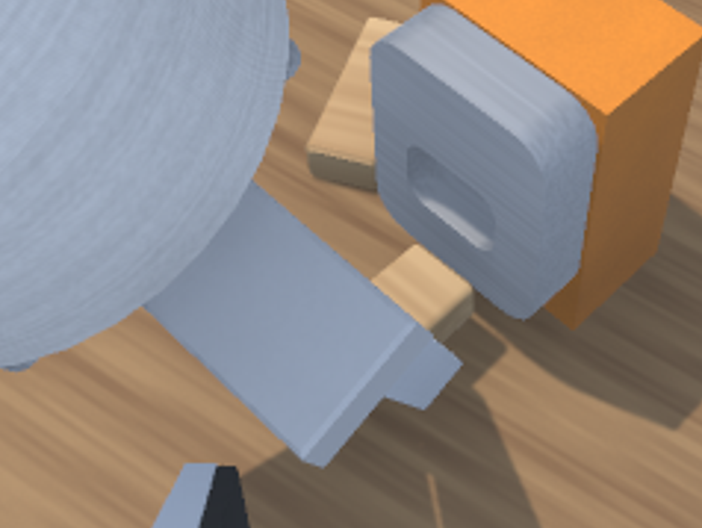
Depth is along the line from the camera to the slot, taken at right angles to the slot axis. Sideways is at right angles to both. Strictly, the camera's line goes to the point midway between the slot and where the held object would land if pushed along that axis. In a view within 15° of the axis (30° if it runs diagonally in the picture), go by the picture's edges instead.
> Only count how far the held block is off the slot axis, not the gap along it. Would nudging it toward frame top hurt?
No
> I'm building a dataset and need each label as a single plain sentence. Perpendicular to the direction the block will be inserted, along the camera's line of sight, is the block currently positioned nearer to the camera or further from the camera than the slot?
It is positioned further from the camera.
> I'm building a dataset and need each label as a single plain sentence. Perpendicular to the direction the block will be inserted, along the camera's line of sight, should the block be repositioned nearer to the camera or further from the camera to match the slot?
It should be repositioned nearer to the camera.
